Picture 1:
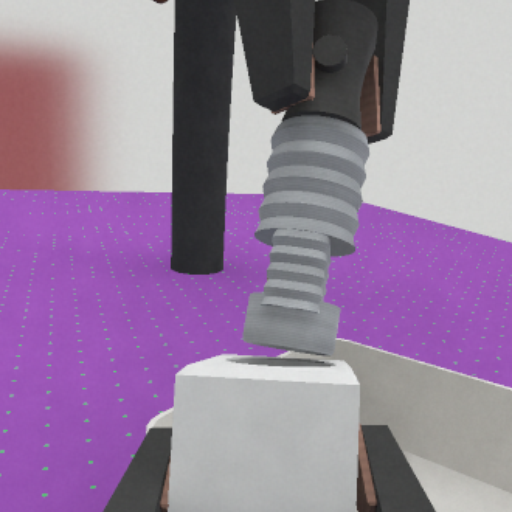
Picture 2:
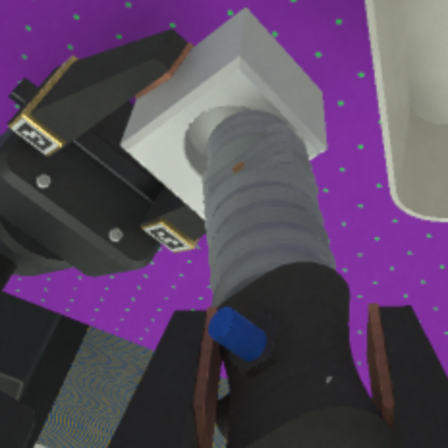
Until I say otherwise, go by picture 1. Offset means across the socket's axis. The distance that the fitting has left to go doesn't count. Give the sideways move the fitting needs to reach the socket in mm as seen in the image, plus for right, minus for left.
-1.5 mm

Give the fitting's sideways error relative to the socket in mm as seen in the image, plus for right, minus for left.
+1.5 mm

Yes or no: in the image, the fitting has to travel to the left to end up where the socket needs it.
Yes

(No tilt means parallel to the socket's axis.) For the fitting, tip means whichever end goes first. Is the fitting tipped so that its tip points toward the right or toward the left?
Its tip points toward the left.

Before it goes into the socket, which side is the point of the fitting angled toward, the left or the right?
It's angled toward the left.

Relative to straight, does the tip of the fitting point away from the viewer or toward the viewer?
toward

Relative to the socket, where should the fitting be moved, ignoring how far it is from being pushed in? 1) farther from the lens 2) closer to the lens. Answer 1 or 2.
2
